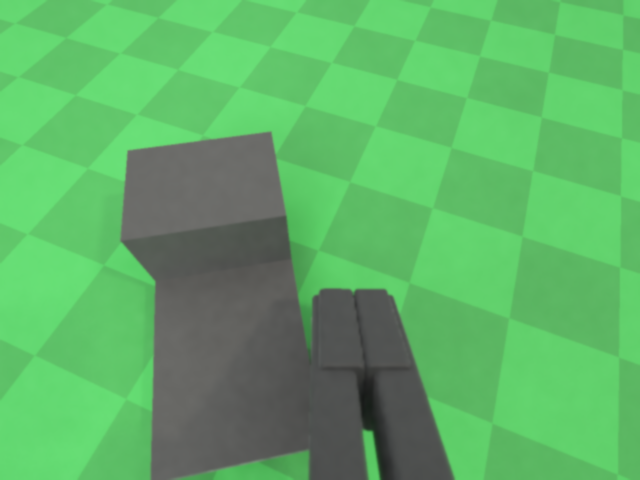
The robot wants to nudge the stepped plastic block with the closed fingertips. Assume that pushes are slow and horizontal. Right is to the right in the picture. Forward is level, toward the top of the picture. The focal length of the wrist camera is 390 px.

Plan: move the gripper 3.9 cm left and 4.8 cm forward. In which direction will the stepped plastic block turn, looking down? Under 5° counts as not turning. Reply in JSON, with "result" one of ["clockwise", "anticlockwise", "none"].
{"result": "anticlockwise"}

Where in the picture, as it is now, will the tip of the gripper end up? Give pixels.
(231, 183)

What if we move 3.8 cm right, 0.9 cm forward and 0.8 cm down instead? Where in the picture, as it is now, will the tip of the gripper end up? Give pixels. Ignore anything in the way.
(468, 297)

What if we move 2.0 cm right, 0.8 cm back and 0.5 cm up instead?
(432, 341)
